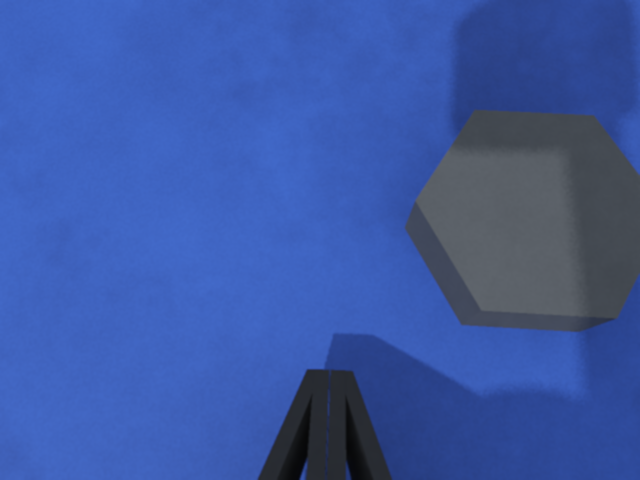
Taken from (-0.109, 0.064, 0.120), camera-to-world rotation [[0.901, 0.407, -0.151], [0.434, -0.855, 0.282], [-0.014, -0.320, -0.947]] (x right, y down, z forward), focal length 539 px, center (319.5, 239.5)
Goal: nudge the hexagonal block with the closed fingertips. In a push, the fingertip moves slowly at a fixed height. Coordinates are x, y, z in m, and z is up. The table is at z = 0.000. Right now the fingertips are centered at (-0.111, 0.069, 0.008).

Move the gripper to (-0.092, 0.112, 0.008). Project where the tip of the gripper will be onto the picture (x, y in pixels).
(493, 249)

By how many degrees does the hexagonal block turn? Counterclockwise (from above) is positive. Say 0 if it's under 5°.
0

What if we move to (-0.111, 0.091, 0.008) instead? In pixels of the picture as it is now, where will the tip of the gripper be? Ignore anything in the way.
(373, 296)
